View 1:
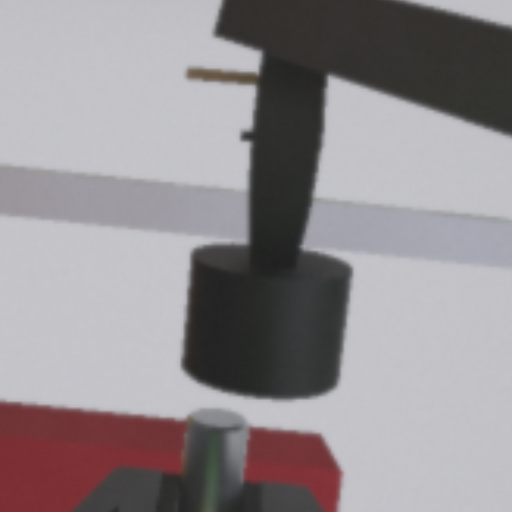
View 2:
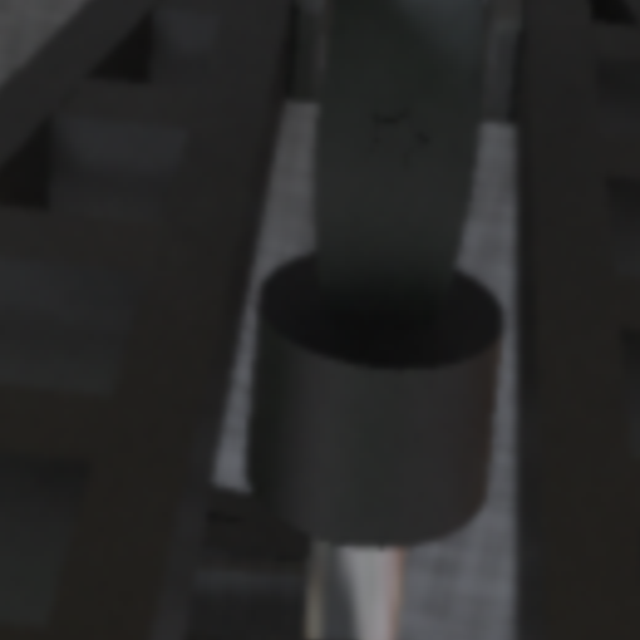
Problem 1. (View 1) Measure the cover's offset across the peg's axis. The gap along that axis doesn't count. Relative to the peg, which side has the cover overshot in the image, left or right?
Right
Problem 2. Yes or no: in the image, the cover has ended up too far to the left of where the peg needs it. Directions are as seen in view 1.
No
